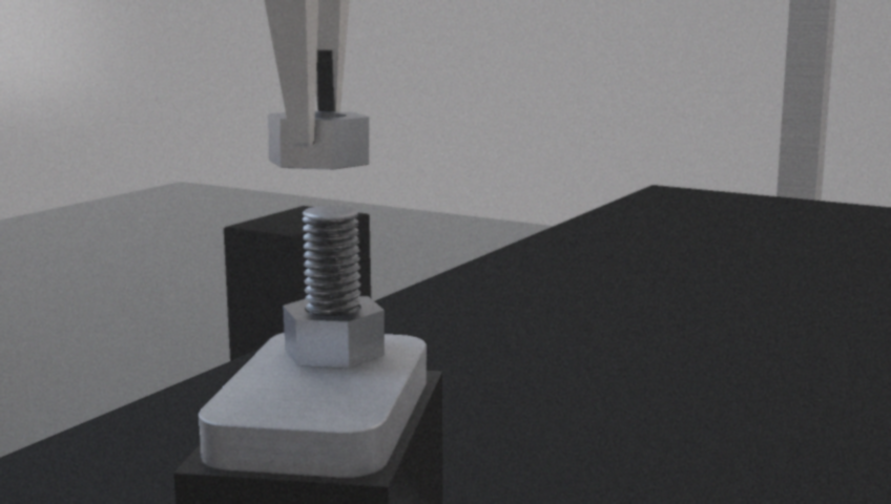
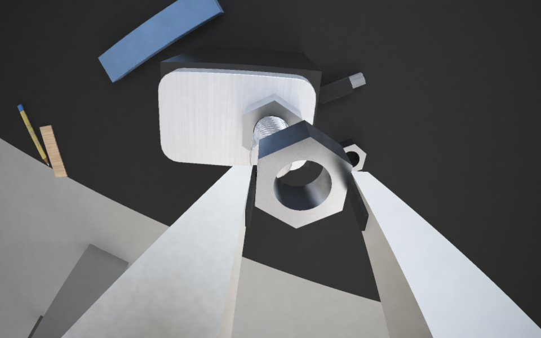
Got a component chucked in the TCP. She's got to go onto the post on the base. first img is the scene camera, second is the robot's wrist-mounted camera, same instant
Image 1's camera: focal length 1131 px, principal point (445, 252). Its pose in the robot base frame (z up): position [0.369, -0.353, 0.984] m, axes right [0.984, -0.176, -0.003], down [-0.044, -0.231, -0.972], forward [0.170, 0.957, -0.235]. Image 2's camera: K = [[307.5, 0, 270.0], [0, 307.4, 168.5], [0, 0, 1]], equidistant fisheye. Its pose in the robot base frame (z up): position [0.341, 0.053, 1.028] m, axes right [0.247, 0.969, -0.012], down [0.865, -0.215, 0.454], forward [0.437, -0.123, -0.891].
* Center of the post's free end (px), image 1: (330, 210)
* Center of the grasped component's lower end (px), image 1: (318, 162)
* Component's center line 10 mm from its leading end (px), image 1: (318, 135)
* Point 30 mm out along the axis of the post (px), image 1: (328, 125)
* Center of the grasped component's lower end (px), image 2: (298, 164)
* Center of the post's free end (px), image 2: (271, 160)
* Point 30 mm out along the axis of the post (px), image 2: (270, 196)
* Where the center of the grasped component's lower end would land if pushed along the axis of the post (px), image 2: (295, 148)
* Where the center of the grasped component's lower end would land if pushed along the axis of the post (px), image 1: (319, 204)
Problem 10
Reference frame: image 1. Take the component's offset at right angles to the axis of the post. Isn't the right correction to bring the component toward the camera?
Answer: Yes
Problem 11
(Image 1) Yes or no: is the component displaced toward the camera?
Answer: No
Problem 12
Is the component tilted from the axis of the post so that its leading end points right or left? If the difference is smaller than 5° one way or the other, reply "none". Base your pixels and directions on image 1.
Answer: none
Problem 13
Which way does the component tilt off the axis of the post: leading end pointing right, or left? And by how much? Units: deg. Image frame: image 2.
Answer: 1.4° left
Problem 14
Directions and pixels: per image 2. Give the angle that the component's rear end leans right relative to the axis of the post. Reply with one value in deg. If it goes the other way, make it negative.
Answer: +1.4
